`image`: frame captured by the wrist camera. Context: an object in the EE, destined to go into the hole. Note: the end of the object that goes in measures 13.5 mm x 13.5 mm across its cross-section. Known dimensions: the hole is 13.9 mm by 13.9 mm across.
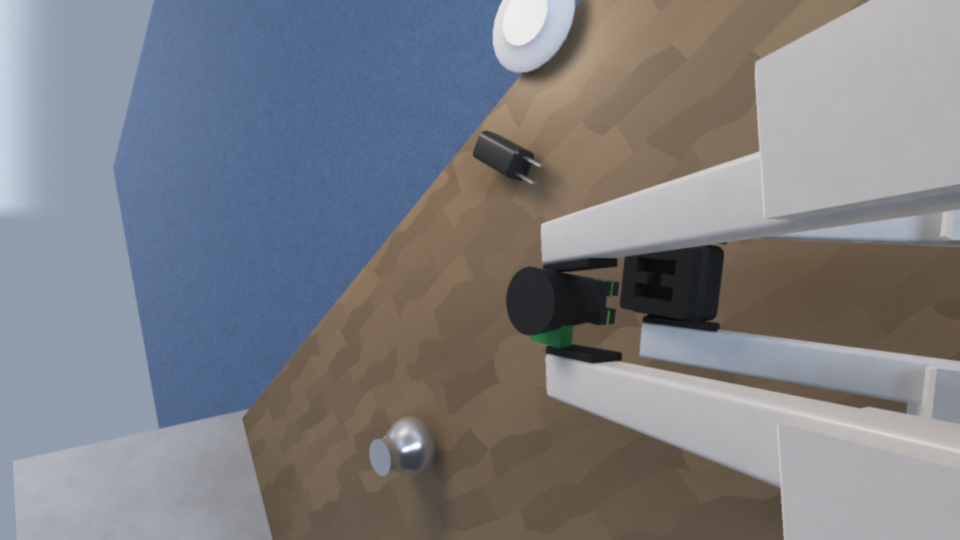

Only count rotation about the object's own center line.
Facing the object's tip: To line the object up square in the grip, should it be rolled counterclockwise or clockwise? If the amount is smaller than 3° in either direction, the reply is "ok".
clockwise
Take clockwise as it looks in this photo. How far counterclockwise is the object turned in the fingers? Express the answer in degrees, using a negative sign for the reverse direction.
-10
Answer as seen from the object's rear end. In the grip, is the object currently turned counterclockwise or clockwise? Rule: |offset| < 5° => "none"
clockwise
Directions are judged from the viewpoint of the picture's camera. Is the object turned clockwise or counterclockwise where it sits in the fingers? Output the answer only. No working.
clockwise
